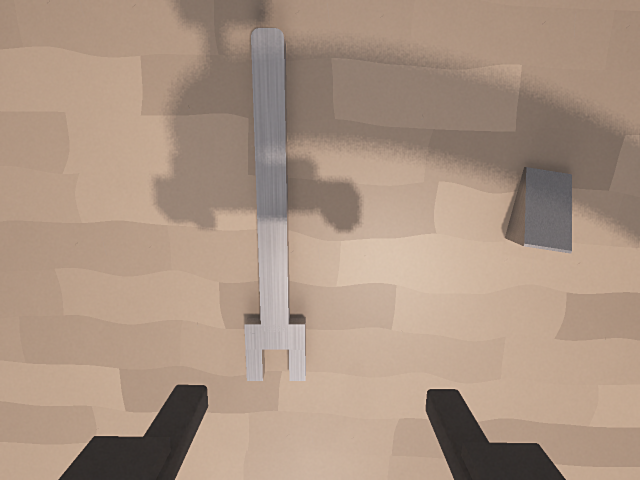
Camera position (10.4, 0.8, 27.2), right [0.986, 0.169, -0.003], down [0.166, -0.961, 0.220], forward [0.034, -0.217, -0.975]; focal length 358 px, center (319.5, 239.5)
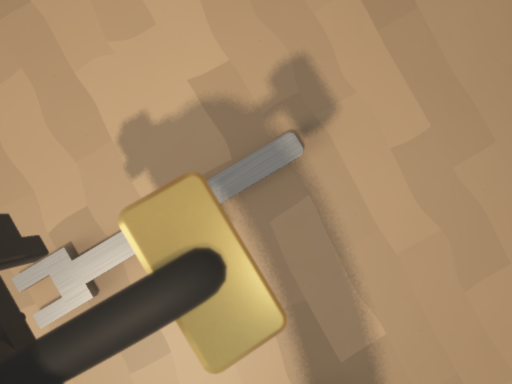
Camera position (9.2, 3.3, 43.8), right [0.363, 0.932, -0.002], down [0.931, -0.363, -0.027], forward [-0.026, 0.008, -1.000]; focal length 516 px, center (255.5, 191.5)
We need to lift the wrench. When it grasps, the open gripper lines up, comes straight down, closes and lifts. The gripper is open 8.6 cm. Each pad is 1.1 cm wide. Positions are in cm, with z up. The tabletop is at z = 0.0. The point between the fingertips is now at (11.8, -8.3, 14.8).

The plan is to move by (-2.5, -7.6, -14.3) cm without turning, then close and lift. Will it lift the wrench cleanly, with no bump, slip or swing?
No.
